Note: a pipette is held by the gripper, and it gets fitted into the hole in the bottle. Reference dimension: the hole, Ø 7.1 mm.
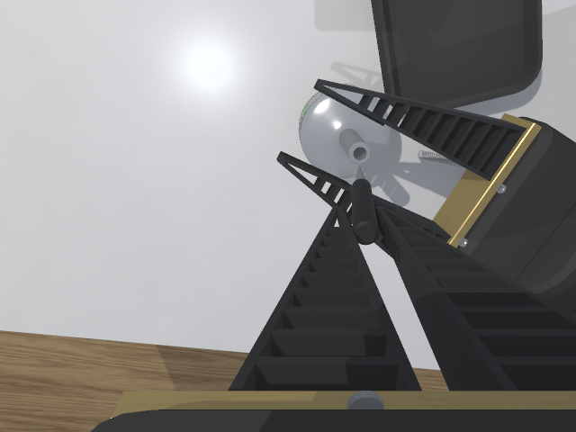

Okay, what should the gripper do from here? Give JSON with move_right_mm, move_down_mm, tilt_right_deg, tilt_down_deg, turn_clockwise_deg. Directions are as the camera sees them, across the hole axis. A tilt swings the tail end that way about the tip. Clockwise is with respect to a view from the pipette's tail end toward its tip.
{"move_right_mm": 0.3, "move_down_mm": -6.9, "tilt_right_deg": 9, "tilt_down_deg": 2, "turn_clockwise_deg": 0}
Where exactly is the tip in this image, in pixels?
(359, 167)
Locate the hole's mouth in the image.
(359, 153)
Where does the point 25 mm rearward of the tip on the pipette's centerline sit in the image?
(360, 179)
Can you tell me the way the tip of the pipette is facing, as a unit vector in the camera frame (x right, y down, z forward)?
[0.13, -0.34, 0.93]
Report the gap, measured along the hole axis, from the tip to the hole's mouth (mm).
2
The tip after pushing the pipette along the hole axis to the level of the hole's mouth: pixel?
(358, 166)
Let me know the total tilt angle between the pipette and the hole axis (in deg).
9
